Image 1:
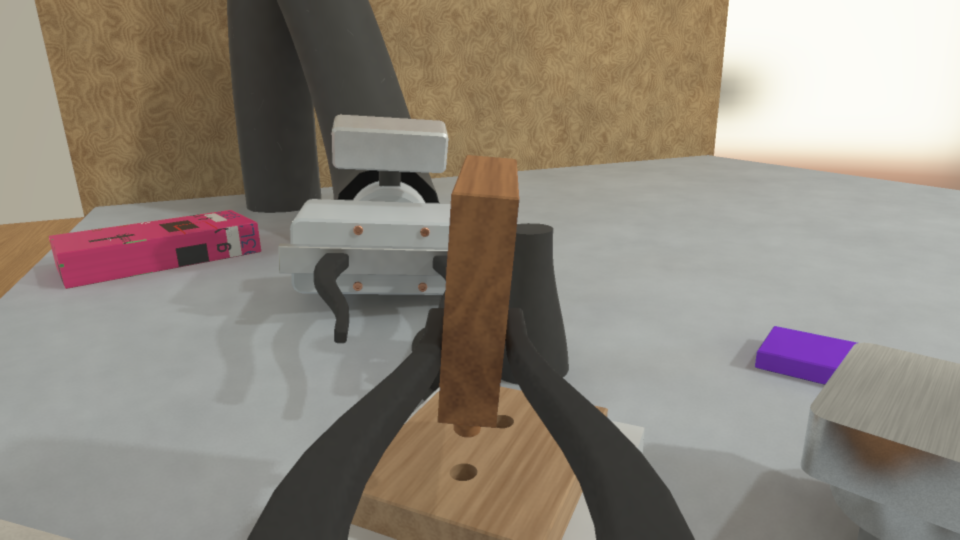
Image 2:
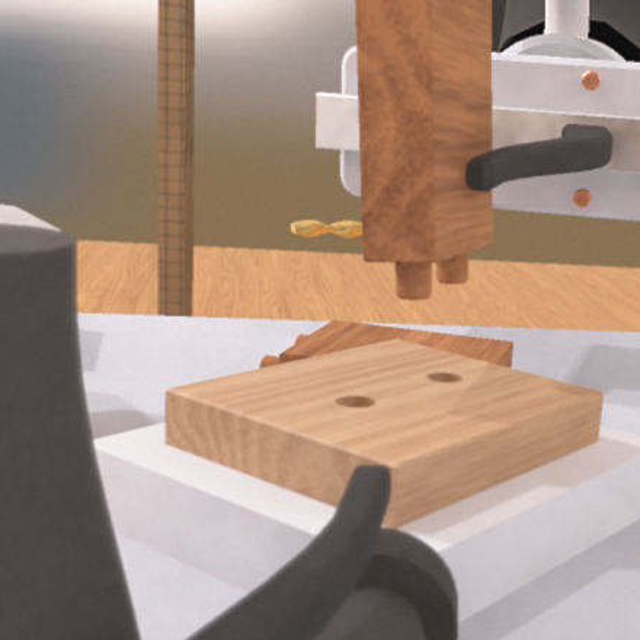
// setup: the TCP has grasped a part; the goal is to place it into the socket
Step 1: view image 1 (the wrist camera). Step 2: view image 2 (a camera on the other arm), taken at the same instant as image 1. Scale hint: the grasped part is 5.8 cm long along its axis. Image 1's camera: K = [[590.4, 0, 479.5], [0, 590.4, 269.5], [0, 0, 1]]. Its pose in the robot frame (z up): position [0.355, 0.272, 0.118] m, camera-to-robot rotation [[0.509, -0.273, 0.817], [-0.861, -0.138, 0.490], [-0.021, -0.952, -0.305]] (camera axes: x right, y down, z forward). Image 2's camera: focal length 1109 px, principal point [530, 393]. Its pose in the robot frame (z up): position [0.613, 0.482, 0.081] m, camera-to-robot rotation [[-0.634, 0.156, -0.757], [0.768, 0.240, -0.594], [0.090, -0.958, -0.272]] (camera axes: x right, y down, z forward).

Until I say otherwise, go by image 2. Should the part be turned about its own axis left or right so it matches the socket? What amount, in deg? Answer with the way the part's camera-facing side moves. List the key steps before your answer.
Across its bottom, its midline runs from [418, 289] to [450, 290]
Matched to the socket, that would run from [421, 288] to [447, 291]
So it's rolled about 22° right
Answer: 22 deg left

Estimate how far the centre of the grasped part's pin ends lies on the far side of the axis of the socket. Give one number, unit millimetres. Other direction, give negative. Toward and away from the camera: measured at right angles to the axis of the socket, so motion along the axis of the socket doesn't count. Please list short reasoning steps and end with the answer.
Image 2: bottom at [434, 290], socket at [402, 389]
Image 1: bottom at [470, 400], socket at [483, 445]
Let g be the gap along the axis, d the offset away from image 2's camera, and s the offset to the right in image 2
s ≈ 4.7 mm
In image 2 it looks 18.6 mm out along the axis: 0.96 g + 0.28 d = 18.6
In image 1 it looks 10.8 mm out along the axis: 0.83 g - 0.55 d - 0.13 s = 10.8
Solving: g = 17.7 mm, d = 5.9 mm
Answer: 5.9

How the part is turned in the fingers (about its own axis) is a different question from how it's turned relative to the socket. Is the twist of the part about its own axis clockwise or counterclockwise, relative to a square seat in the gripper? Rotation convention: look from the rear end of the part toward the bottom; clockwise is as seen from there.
Clockwise

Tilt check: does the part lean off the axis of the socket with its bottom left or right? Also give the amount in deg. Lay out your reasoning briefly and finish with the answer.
Bottom at [434, 290]
50 mm back along its center line: [429, 5]
If it were straight, that would be at [453, 4]
The difference has a component of 23.7 px left
At about 5.78 px/mm, that's 23.7 / 5.78 = 4.1 mm
Its rear end leans asin(4.1 / 50) = 5° that way, so its bottom points right
Answer: 5 deg right

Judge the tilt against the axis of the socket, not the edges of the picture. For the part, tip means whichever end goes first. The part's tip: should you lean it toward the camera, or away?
away

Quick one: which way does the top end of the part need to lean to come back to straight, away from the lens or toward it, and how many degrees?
Toward the lens, 4°

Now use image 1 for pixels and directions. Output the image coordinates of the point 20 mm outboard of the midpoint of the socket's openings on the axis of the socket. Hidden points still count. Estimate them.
[482, 378]

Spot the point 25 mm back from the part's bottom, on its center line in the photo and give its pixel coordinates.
[477, 309]

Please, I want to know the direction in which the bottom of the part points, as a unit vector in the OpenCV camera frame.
[-0.08, 0.93, 0.35]

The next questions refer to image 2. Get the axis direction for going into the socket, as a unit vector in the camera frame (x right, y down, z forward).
[-0.09, 0.96, 0.27]

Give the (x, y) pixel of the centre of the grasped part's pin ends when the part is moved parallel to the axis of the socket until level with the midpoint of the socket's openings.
[428, 382]

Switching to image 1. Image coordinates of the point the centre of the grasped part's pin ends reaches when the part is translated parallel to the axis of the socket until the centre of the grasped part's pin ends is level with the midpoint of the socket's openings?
[471, 460]

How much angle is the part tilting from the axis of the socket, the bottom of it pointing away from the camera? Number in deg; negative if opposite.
3

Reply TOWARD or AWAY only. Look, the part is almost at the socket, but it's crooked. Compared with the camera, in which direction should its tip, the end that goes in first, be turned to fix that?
TOWARD
